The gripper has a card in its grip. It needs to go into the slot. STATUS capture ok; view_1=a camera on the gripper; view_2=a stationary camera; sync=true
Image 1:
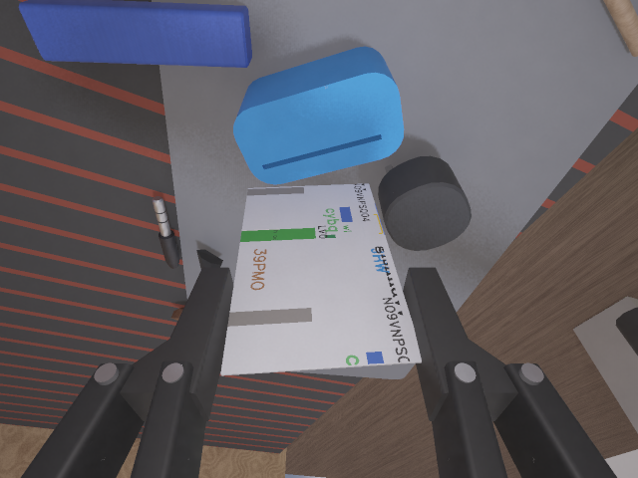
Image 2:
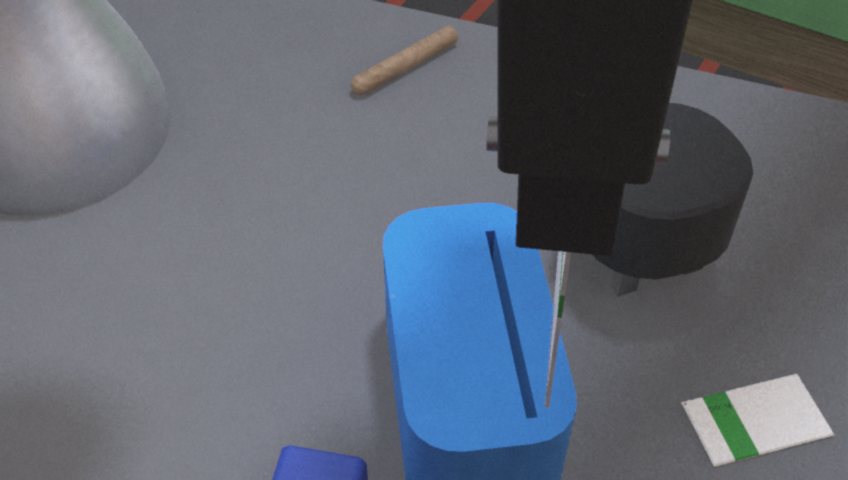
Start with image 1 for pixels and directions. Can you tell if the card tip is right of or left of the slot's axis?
left
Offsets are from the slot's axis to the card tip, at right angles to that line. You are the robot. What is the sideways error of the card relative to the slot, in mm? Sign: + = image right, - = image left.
-5.1 mm
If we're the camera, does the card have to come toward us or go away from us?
toward us
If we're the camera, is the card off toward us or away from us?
away from us
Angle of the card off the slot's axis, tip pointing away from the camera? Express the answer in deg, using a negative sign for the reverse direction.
0.9
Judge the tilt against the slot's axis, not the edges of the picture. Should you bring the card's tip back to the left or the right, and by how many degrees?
The right, 3.3°
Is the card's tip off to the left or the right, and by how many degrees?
The left, 3.3°
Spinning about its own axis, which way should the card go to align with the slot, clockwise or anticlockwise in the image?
It should go anticlockwise.
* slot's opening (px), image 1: (320, 152)
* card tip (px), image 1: (308, 186)
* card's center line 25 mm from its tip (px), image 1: (311, 221)
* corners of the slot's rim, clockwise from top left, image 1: (262, 165), (380, 134), (381, 139), (264, 169)
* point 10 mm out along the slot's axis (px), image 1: (320, 164)
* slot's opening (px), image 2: (509, 317)
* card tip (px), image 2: (555, 309)
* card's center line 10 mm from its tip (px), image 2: (559, 280)
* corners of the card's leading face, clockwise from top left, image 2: (559, 229), (563, 230), (549, 402), (545, 402)
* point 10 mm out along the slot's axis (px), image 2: (512, 291)
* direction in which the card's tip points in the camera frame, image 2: [0.01, 0.70, 0.72]
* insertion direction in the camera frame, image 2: [0.00, 0.65, 0.76]
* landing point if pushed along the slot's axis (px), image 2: (550, 340)
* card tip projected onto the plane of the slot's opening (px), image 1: (309, 171)
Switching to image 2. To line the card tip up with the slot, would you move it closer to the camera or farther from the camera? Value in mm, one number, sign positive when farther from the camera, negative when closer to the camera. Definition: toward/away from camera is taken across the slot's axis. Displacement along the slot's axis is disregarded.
5.0
